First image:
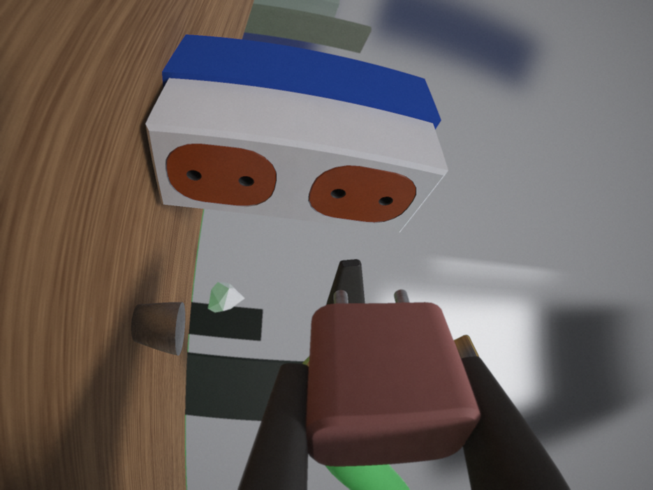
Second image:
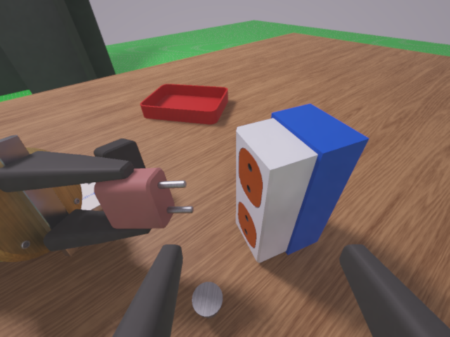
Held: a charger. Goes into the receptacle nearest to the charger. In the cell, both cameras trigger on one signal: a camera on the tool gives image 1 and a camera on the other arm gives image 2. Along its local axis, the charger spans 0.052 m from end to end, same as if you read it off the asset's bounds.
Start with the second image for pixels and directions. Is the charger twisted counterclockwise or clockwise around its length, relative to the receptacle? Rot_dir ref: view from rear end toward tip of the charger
counterclockwise
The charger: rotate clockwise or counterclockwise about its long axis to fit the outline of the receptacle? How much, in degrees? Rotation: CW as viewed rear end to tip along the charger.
clockwise, 14°
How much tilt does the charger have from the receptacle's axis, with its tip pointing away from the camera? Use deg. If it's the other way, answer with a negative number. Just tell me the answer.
-26
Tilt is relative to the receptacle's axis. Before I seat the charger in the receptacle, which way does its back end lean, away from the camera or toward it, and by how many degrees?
Away from the camera, by 26 degrees.
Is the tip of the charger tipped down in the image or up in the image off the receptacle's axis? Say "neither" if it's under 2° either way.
down
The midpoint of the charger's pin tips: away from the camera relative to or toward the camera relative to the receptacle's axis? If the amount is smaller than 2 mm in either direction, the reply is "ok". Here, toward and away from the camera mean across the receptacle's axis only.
ok
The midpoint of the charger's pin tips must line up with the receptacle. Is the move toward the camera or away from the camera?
toward
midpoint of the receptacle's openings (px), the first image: (362, 197)
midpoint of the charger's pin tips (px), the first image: (370, 294)
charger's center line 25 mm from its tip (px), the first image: (380, 353)
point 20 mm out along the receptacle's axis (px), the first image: (367, 243)
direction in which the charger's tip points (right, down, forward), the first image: [0.00, -0.50, 0.87]
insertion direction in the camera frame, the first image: [-0.02, -0.87, 0.50]
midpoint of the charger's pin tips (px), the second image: (189, 197)
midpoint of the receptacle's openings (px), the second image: (249, 178)
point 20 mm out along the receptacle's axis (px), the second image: (220, 188)
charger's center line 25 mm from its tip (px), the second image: (151, 198)
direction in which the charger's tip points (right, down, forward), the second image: [0.98, -0.05, -0.20]
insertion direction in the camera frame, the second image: [0.92, -0.28, 0.26]
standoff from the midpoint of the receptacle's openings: 39 mm
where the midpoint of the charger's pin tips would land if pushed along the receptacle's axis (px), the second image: (248, 178)
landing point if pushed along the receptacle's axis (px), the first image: (361, 195)
